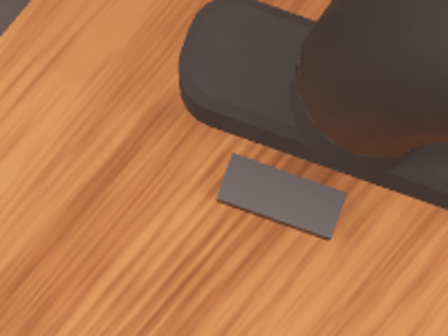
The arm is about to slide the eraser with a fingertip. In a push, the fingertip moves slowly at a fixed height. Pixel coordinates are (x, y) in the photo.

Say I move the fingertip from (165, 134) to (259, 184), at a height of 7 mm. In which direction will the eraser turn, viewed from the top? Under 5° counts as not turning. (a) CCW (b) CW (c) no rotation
c
